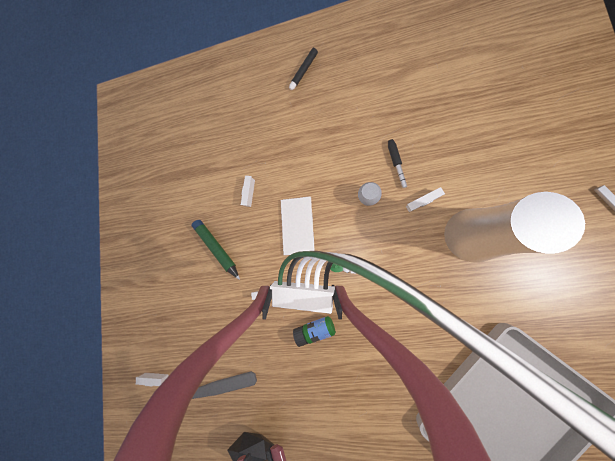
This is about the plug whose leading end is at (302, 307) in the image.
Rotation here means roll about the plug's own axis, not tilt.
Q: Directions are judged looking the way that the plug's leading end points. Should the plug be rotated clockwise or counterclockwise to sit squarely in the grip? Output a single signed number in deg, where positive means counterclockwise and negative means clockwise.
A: 13.2

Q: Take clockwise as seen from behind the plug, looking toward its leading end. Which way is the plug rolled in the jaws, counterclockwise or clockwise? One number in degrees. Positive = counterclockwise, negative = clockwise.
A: -13.2

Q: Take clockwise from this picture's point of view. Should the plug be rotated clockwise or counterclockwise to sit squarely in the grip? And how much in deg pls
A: 13.2 deg counterclockwise
